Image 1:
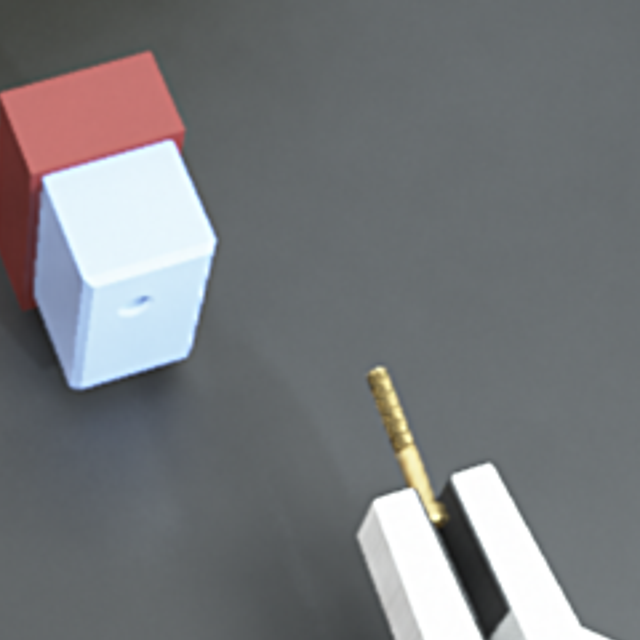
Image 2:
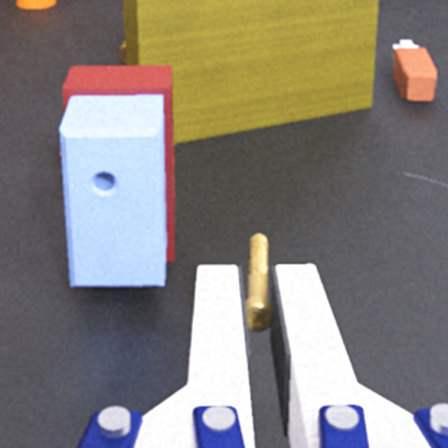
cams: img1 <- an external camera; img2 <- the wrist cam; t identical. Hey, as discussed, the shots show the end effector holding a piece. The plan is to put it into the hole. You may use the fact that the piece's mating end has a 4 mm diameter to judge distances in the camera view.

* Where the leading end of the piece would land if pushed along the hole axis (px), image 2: (250, 186)
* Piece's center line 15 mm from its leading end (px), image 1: (402, 443)
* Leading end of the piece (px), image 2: (258, 242)
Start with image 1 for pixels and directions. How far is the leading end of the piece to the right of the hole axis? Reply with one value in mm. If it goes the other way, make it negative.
+36
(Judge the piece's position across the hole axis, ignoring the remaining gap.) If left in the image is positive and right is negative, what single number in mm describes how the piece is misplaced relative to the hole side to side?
-36 mm
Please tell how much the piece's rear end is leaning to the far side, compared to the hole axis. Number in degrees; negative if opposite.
-6.3
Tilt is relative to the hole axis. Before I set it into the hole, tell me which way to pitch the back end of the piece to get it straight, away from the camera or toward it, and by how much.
Away from the camera by 6.3°
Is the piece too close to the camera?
No.
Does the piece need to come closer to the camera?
Yes.
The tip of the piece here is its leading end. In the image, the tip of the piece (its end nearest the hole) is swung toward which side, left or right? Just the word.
right
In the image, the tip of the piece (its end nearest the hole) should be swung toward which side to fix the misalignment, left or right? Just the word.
left
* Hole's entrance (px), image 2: (104, 183)
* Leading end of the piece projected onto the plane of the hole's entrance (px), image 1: (321, 253)
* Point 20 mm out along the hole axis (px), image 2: (96, 223)
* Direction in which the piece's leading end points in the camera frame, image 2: [0.10, -0.24, 0.97]
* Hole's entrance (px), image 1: (136, 306)
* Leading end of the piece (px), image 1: (376, 374)
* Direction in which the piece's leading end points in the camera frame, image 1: [-0.23, -0.84, 0.50]
